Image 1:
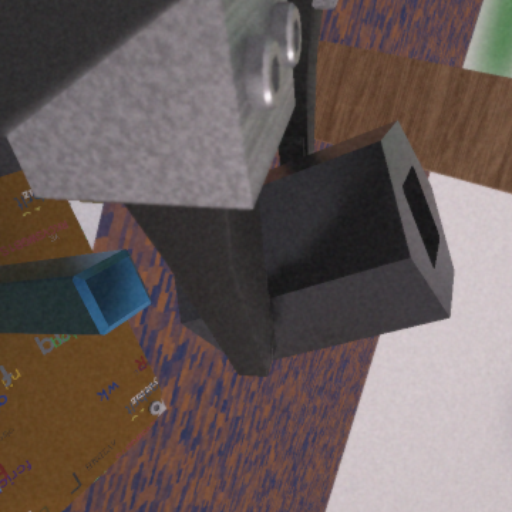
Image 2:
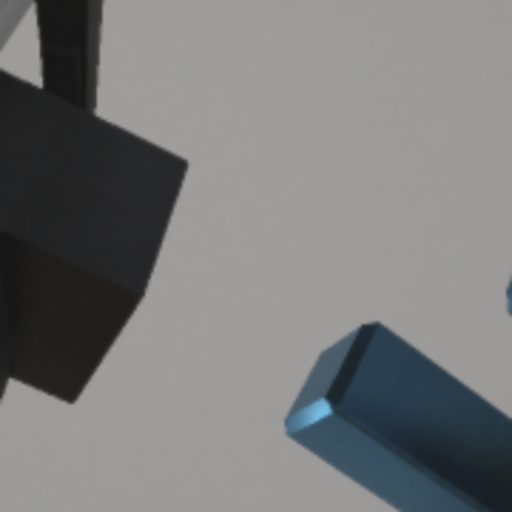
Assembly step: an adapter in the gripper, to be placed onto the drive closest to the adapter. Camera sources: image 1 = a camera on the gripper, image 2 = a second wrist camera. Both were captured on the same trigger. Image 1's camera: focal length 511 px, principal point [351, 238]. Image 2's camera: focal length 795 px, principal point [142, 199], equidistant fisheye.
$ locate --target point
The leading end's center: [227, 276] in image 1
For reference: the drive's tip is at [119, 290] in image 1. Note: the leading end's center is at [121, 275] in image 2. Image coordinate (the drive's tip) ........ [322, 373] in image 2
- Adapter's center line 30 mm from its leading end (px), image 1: [385, 226]
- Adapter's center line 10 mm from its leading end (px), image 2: [38, 236]
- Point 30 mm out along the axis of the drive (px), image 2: [106, 219]
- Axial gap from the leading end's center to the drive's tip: 25 mm
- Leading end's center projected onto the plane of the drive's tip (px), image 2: [304, 404]
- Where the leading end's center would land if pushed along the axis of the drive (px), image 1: [137, 283]
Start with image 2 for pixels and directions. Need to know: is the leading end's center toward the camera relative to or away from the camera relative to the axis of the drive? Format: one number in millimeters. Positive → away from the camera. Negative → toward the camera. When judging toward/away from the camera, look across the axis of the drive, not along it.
-1
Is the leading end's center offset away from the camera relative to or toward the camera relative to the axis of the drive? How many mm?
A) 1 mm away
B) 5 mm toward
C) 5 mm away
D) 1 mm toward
D
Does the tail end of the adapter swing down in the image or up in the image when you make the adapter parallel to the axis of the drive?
Up
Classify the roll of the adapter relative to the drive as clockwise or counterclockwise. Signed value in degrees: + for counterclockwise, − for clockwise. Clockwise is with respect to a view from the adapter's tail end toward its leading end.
+1
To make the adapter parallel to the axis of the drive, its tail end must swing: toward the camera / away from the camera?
Away
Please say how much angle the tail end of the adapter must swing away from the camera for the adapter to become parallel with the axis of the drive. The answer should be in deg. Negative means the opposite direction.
+12
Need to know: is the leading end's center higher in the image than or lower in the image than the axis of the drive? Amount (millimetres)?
Lower, 4 mm
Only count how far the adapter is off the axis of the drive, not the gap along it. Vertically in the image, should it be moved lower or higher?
Higher
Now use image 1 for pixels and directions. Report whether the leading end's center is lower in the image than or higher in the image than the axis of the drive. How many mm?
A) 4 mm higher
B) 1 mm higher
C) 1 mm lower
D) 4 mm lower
B
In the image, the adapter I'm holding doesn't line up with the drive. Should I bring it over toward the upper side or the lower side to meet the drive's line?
lower
